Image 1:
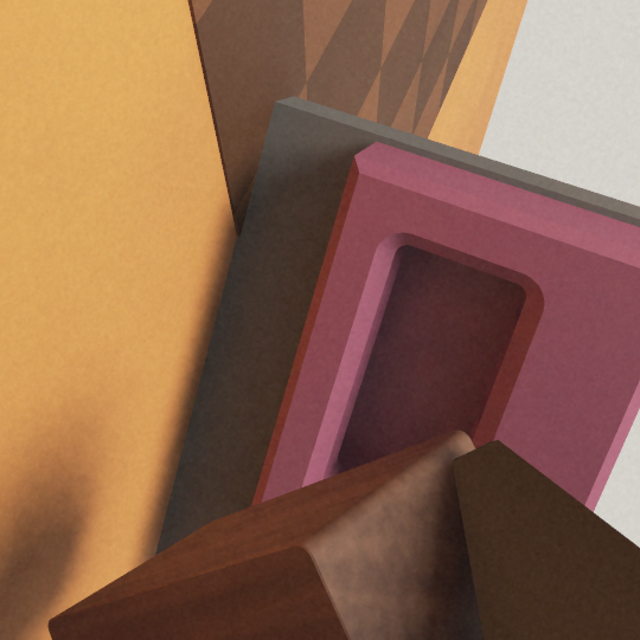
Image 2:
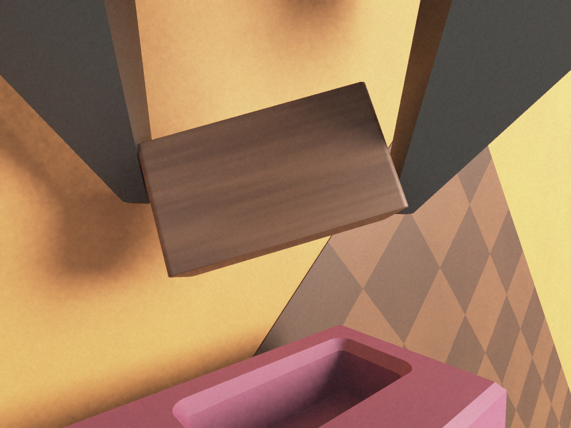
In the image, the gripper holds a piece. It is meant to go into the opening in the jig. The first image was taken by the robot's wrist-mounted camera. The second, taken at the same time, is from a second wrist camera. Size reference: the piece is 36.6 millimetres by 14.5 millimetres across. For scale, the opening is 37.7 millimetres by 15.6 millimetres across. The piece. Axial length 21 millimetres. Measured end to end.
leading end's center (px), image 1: (351, 556)
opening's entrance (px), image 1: (411, 410)
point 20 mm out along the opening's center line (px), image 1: (373, 502)
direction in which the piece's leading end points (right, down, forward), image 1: [0.66, -0.12, 0.74]
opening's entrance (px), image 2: (304, 384)
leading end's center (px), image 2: (289, 244)
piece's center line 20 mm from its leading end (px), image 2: (256, 132)
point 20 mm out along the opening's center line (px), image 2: (304, 270)
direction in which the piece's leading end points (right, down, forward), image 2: [0.28, 0.95, -0.15]
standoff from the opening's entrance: 24.8 mm
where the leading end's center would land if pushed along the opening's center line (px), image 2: (290, 390)
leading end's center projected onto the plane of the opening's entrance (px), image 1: (403, 431)

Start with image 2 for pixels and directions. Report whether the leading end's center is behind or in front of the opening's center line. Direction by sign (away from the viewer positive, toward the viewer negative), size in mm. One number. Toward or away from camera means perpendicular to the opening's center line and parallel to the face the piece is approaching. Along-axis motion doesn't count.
-2.0

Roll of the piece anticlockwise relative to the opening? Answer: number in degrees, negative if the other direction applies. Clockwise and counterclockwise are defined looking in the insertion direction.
-39

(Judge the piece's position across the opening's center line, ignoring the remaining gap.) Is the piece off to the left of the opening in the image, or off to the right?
It's off to the left.

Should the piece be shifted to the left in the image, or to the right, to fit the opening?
It should be shifted to the right.

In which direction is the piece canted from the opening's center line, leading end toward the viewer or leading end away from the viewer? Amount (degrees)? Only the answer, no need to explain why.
toward, 13°

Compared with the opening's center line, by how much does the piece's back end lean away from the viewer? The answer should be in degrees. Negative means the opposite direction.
+13

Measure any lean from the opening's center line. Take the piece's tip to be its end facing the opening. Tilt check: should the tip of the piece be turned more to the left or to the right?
left

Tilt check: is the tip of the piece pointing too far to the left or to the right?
right
